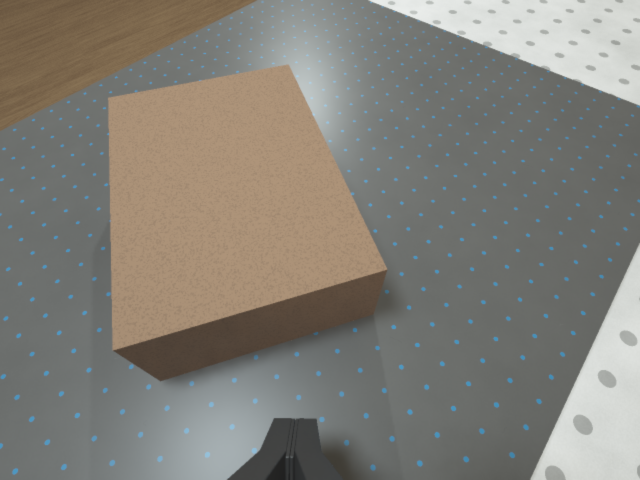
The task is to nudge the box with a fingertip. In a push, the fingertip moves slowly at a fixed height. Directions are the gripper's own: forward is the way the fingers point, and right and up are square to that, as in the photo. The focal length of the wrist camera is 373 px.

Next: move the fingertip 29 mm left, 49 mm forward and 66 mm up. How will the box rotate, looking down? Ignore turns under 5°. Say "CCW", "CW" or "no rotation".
no rotation

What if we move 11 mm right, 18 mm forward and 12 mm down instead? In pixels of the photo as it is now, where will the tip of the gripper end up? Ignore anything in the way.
(322, 446)

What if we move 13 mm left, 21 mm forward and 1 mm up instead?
(270, 410)

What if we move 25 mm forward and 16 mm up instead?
(299, 374)
